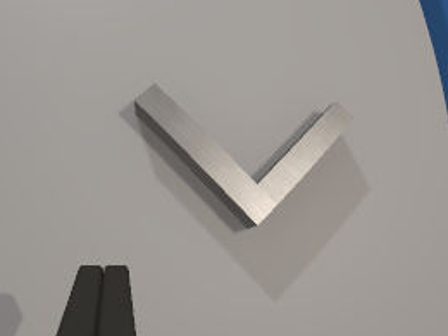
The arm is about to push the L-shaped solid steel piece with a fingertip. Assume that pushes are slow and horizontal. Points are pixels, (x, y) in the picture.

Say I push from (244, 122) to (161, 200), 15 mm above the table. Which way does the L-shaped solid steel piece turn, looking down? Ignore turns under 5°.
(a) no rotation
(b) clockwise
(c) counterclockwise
c
